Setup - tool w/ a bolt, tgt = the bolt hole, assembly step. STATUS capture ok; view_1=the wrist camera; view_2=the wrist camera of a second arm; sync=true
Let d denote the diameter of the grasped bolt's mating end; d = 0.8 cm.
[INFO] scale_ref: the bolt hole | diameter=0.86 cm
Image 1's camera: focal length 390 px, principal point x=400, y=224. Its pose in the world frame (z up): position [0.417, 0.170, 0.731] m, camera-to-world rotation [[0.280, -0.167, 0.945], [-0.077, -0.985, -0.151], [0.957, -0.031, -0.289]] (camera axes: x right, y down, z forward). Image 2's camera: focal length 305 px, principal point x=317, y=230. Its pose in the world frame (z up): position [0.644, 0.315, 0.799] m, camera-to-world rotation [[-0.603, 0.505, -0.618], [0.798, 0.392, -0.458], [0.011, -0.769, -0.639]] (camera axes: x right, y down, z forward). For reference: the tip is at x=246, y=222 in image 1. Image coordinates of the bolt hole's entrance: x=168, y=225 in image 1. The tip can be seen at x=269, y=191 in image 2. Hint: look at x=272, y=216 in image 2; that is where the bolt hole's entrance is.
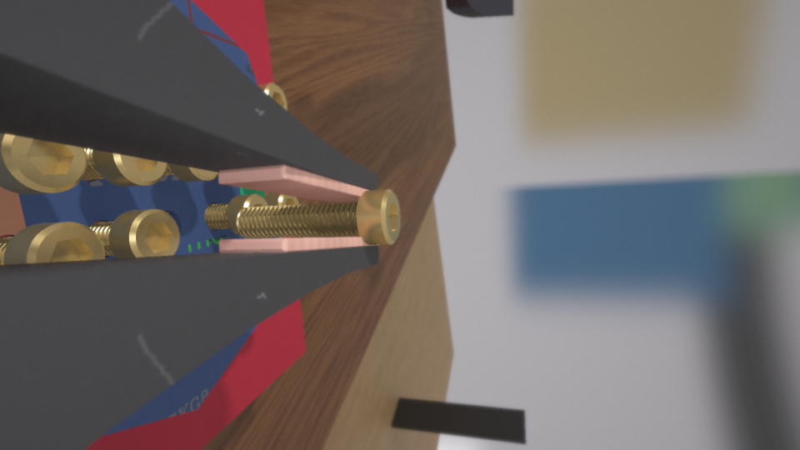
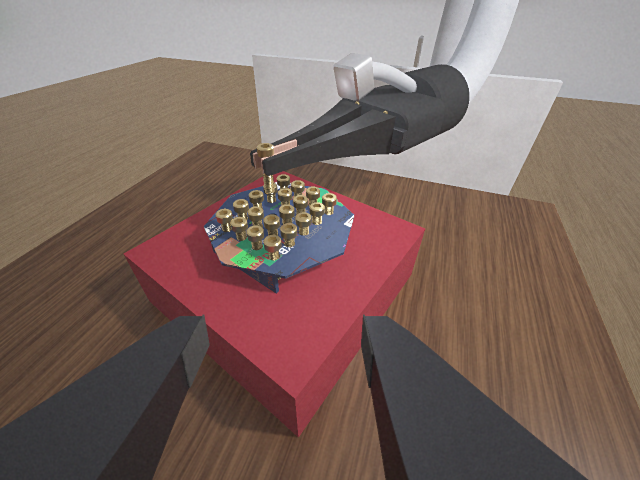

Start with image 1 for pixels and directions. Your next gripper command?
It's lined up and straight, so push it straight in.

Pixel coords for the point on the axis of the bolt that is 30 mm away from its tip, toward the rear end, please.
x=355, y=218

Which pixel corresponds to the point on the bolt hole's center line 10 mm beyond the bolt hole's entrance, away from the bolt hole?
x=197, y=224

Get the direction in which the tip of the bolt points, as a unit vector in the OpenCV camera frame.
[-0.96, 0.03, 0.29]

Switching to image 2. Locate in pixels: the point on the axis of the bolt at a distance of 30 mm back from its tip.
x=266, y=157

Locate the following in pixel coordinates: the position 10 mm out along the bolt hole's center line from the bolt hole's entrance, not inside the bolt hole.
x=271, y=206

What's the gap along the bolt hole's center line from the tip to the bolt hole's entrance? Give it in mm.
25 mm

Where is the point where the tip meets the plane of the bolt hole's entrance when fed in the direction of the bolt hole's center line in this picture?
x=272, y=216

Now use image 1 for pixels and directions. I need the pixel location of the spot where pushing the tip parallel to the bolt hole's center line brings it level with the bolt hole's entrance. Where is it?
x=168, y=225
